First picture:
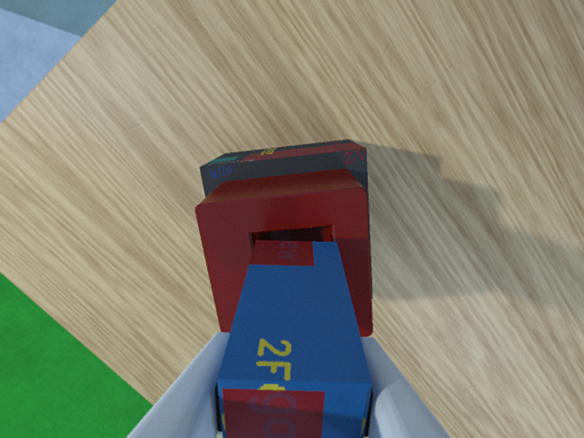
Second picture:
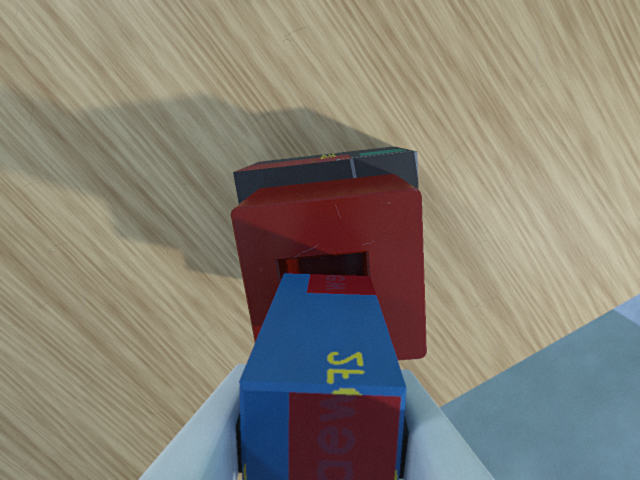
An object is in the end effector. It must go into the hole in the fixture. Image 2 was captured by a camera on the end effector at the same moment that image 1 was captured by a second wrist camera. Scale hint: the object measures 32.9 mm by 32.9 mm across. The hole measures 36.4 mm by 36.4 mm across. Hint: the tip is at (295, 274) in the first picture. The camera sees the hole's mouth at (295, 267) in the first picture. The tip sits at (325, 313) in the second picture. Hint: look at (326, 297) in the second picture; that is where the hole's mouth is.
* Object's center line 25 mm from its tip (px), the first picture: (294, 312)
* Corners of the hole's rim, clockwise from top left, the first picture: (250, 234), (332, 226), (338, 298), (262, 304)
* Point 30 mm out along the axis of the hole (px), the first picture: (294, 303)
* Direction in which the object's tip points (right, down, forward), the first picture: [0.02, -0.37, 0.93]
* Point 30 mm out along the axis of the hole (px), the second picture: (325, 337)
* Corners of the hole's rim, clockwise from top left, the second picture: (277, 261), (366, 252), (372, 331), (289, 338)
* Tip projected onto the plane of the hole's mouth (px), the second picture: (326, 301)
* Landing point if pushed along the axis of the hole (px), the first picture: (295, 263)

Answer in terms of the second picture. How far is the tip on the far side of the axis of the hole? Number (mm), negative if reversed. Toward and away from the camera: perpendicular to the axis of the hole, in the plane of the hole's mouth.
2

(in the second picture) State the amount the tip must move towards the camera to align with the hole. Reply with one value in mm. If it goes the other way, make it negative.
2

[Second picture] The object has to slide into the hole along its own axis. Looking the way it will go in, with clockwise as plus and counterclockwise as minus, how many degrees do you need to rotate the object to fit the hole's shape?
-8°

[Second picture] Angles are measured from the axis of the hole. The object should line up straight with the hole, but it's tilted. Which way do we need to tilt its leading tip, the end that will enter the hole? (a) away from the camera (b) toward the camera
b

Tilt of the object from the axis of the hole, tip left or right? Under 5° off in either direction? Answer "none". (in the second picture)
none

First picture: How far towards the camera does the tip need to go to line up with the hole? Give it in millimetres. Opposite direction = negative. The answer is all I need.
-2

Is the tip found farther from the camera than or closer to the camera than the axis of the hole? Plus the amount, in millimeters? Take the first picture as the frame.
2 mm closer
